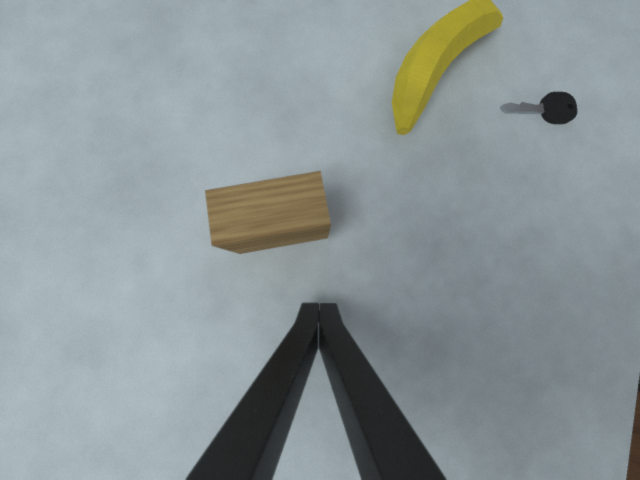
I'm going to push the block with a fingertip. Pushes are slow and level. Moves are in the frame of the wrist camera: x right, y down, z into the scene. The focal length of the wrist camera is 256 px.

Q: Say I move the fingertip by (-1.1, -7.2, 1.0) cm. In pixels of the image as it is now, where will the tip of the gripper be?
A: (300, 190)

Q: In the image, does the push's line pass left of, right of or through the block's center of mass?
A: Right of it

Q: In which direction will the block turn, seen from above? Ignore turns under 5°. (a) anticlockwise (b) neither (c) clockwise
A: a
